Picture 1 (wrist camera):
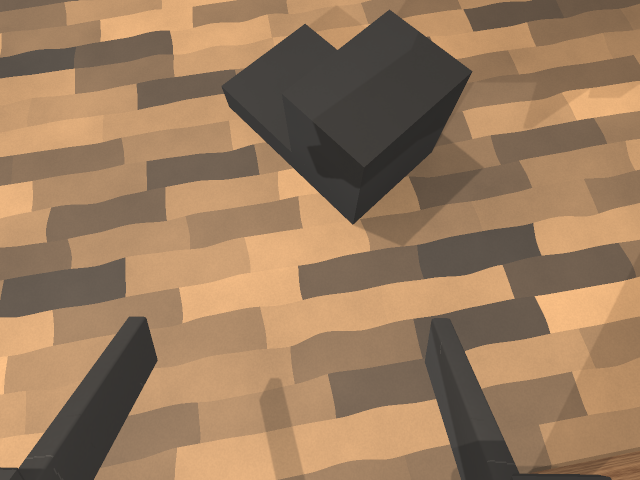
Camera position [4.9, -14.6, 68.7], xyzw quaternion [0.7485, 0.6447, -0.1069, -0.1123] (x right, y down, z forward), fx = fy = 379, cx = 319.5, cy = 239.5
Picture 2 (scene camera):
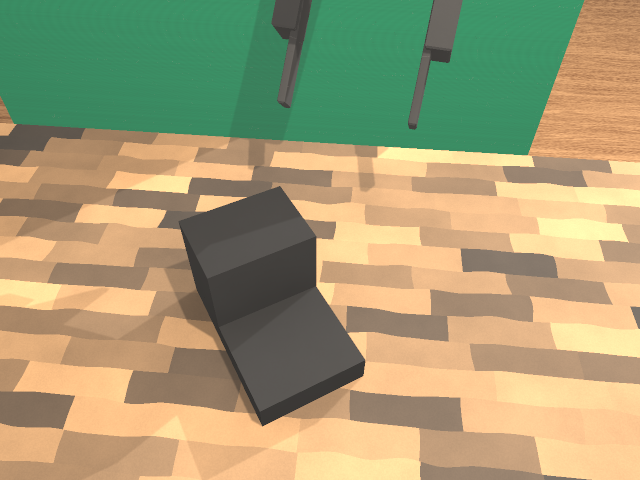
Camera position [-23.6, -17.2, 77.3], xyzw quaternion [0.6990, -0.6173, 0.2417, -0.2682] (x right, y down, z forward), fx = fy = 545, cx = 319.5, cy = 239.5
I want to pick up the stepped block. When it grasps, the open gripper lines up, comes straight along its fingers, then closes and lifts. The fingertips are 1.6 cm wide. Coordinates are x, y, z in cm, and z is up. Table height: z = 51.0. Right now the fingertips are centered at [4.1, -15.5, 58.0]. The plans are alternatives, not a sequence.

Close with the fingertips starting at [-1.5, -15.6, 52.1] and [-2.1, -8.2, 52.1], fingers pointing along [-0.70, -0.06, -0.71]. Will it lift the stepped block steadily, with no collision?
No.

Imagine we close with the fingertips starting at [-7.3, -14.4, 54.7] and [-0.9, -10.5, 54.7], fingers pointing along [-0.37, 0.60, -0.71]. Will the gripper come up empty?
No.

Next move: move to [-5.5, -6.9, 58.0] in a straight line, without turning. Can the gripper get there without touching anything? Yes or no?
Yes

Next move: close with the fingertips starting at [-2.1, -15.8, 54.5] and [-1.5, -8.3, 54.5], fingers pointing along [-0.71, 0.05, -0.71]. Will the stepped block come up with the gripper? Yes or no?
No

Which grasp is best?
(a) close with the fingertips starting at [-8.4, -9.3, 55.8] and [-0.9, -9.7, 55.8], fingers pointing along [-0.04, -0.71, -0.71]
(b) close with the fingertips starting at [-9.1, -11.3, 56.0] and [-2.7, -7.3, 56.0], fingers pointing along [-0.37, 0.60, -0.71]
(b)

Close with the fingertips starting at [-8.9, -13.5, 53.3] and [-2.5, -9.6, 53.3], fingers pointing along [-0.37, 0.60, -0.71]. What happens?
It's held firmly, and lifts cleanly.

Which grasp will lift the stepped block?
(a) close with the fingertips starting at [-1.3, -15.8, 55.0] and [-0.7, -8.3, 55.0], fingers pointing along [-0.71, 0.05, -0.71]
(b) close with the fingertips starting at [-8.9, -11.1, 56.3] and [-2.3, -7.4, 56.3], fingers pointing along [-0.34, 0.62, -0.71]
(b)

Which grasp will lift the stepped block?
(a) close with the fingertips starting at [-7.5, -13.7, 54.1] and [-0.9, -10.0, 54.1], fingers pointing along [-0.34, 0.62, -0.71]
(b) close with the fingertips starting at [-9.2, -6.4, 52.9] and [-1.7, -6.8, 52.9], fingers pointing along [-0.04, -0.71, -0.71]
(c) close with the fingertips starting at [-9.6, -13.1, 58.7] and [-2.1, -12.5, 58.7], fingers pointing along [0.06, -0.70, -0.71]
(a)

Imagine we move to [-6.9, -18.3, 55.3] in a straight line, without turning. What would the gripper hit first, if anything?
The stepped block
